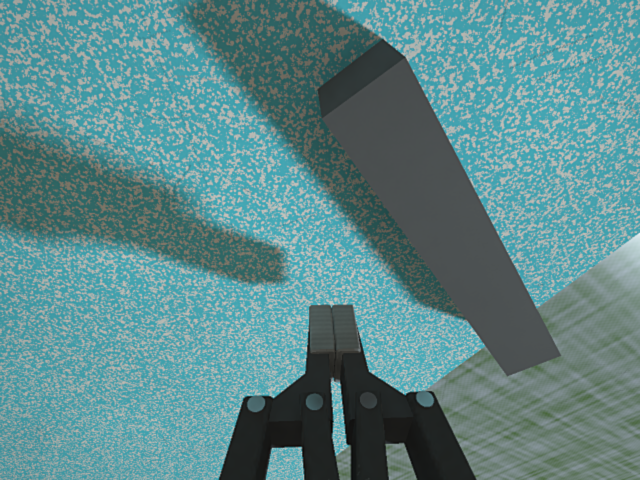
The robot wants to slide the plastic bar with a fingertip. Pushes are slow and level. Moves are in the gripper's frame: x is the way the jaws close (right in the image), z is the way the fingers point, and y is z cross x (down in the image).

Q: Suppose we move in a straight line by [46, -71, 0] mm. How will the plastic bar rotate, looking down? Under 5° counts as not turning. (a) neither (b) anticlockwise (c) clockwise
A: c

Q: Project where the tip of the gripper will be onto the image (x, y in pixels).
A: [526, 127]
